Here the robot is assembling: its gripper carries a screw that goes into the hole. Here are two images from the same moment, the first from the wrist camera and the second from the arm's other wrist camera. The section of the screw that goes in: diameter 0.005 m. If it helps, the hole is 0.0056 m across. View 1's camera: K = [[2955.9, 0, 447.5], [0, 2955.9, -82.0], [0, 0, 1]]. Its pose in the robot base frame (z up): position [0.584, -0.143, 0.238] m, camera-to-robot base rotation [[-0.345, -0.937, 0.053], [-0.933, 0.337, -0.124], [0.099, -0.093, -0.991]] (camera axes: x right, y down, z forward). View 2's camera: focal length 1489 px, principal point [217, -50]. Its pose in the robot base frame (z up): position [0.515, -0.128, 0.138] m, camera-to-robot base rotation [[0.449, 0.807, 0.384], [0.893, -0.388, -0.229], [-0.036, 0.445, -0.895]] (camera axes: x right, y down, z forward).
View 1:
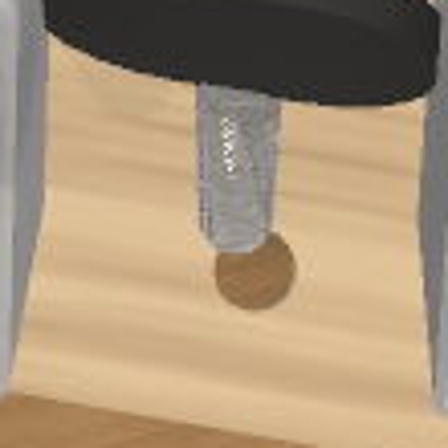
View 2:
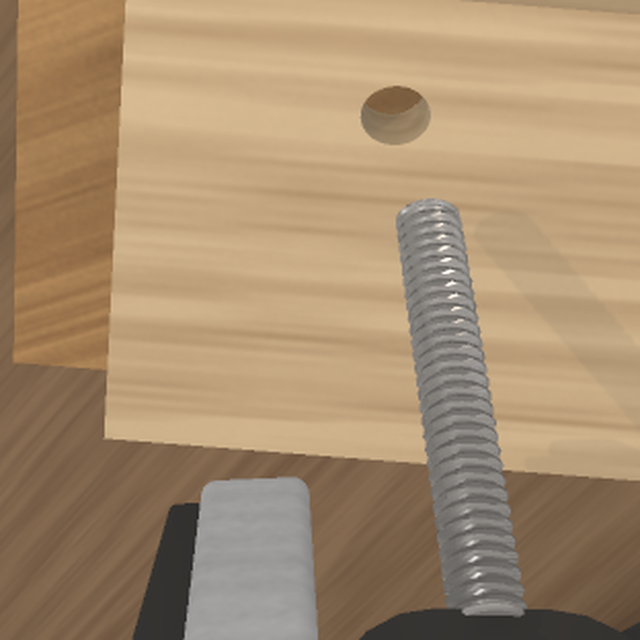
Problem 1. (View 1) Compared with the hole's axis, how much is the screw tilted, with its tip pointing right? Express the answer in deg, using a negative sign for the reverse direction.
1

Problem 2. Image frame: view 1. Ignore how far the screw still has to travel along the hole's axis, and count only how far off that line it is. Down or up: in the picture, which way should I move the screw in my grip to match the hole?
down

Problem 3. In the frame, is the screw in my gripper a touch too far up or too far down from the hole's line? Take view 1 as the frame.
up

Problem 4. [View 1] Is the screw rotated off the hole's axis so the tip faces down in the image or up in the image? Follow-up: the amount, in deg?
17° down

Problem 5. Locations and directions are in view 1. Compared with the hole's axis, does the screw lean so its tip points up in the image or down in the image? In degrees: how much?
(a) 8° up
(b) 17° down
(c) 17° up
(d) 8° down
b
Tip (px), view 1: [235, 218]
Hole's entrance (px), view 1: [255, 269]
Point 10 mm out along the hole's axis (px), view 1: [260, 273]
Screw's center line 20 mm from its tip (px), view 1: [238, 122]
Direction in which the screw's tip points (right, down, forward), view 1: [-0.07, 0.37, 0.93]
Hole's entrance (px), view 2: [395, 115]
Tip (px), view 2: [427, 216]
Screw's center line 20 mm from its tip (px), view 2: [464, 464]
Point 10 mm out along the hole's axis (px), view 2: [405, 189]
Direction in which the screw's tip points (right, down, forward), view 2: [-0.02, -0.68, 0.73]
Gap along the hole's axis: 8.8 mm
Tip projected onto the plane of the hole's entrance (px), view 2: [417, 151]
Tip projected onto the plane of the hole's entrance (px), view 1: [231, 217]

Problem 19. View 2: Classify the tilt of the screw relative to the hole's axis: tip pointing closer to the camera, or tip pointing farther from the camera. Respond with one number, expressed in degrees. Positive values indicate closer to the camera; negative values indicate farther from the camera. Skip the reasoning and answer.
17

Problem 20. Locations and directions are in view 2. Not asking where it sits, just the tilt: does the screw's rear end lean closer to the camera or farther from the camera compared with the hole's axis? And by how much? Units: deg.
17° farther
